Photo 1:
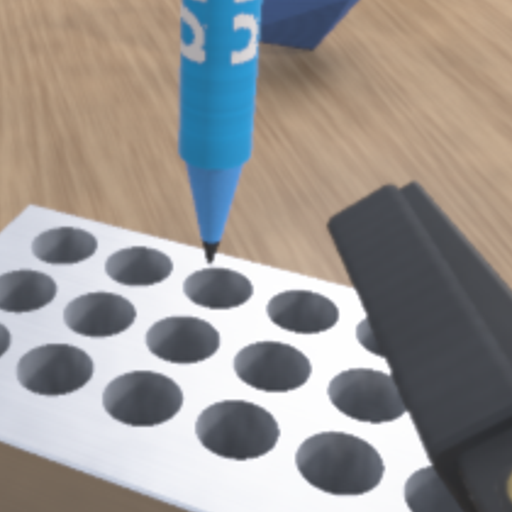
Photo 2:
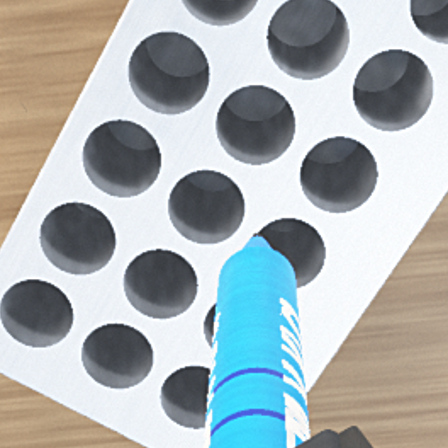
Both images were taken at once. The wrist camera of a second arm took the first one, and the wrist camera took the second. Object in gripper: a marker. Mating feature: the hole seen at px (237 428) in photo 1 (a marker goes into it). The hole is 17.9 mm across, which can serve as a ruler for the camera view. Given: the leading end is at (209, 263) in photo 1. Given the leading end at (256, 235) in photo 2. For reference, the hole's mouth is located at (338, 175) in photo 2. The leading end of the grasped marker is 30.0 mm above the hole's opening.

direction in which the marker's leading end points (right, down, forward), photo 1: [0.01, 0.82, 0.57]

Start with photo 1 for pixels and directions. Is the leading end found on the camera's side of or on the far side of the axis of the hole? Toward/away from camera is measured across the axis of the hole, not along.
far side

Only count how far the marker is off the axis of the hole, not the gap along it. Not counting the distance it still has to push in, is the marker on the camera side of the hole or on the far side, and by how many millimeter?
On the far side, 17.5 mm.
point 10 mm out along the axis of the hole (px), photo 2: (341, 188)
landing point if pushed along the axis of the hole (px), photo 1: (205, 371)
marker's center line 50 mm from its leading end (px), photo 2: (257, 336)
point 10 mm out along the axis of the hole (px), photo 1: (239, 393)
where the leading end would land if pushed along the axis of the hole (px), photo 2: (256, 192)
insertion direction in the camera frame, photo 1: [0.01, 0.82, 0.57]
